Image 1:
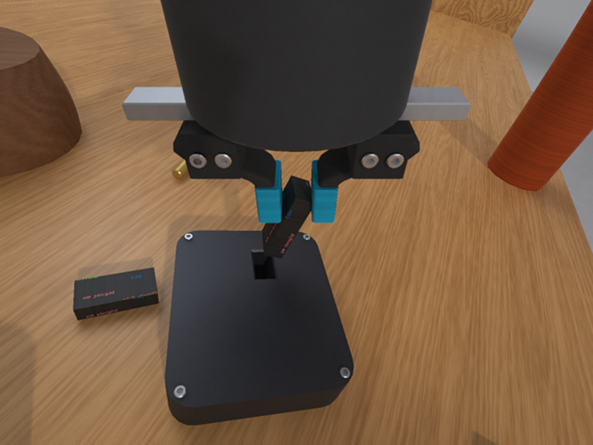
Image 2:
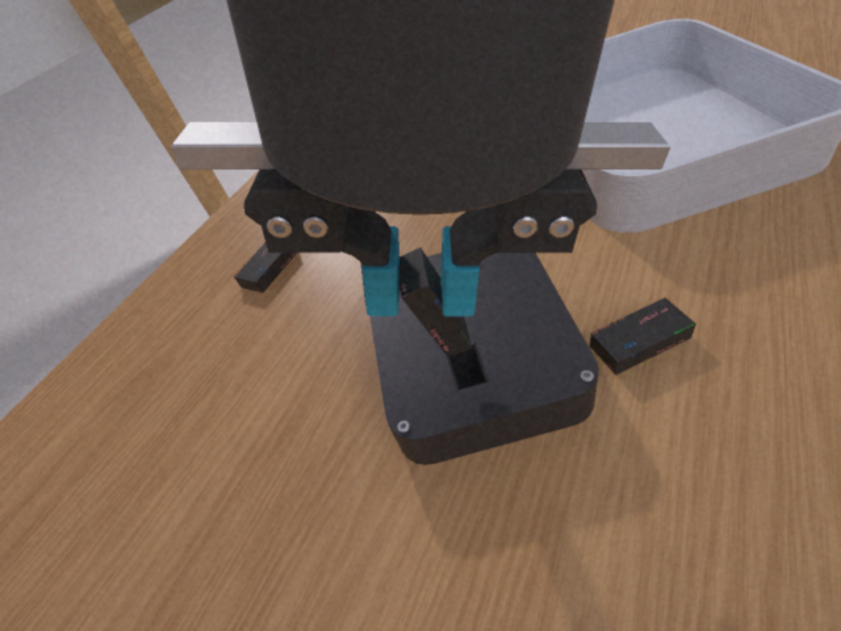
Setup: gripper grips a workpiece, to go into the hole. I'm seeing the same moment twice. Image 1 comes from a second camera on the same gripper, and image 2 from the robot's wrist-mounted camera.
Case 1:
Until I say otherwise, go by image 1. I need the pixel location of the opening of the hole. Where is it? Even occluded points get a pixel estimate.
[263, 263]

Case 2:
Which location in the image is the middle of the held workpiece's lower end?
[271, 244]

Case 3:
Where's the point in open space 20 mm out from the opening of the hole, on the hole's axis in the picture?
[269, 236]

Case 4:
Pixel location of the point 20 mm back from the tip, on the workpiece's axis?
[289, 213]

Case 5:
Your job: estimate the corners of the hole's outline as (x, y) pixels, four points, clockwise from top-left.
[252, 250], [271, 250], [276, 277], [255, 278]

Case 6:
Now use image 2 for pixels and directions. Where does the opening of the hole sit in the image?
[466, 364]

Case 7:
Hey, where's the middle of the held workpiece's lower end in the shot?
[455, 334]

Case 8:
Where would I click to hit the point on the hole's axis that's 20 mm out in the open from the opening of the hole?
[458, 329]

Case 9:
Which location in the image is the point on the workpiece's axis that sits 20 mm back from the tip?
[430, 299]

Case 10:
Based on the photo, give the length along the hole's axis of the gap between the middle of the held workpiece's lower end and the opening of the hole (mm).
16

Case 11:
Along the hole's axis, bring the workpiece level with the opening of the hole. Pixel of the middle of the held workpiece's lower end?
[462, 362]

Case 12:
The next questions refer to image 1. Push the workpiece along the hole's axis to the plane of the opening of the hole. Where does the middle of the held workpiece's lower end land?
[266, 266]

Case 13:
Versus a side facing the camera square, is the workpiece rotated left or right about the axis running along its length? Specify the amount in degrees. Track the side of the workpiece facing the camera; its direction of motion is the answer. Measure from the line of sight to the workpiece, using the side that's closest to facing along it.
25.3° right

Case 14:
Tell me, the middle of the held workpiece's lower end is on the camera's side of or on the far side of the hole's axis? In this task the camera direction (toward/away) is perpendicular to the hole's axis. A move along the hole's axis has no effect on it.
camera's side

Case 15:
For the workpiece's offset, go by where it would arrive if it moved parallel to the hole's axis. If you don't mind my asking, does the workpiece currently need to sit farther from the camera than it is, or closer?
farther

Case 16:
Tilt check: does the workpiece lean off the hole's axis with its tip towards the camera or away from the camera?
towards

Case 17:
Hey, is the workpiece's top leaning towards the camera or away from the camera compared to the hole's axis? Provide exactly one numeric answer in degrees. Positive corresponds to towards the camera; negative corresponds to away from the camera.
-4.8

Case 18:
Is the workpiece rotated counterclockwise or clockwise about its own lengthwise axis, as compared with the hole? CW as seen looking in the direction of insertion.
clockwise

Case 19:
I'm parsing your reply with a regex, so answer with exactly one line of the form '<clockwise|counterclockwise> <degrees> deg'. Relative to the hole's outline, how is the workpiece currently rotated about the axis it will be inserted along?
clockwise 3.6 deg

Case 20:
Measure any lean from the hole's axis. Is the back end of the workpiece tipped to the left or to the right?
right

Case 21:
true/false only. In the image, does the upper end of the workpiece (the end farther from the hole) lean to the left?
false

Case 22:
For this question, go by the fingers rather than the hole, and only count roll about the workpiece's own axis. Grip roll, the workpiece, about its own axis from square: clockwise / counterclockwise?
counterclockwise

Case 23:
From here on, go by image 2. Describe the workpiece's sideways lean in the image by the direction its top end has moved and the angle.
Left, 14.2°
